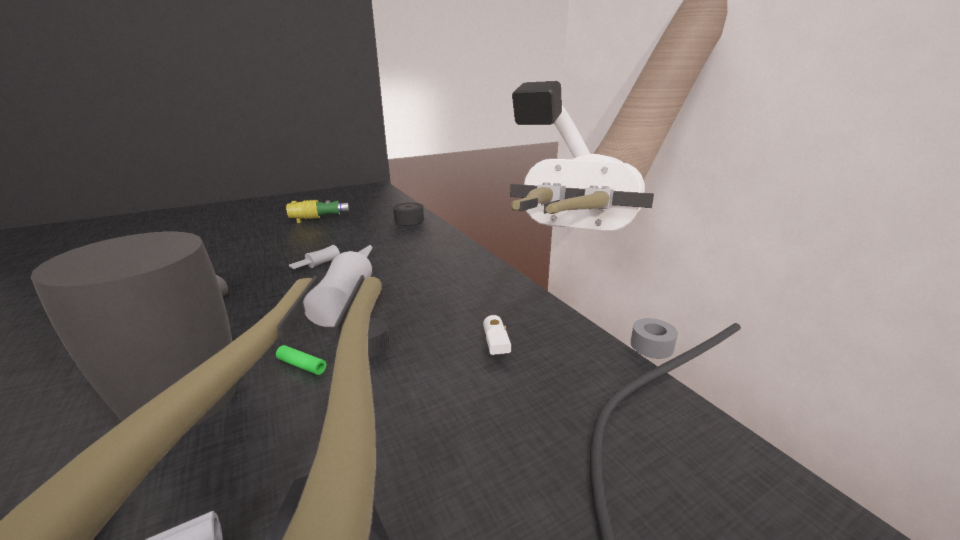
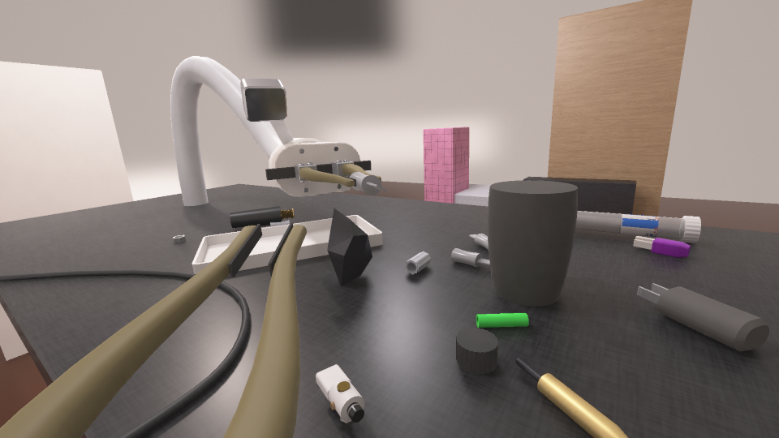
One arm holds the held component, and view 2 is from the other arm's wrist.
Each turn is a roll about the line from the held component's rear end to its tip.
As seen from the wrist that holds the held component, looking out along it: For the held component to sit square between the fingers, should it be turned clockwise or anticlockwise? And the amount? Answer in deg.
Clockwise, 30 degrees
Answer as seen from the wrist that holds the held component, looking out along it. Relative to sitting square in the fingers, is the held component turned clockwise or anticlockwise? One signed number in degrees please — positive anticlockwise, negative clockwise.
30
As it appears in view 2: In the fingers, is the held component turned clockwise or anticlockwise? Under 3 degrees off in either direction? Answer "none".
Clockwise
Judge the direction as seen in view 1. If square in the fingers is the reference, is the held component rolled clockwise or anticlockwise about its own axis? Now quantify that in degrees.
Anticlockwise, 30 degrees
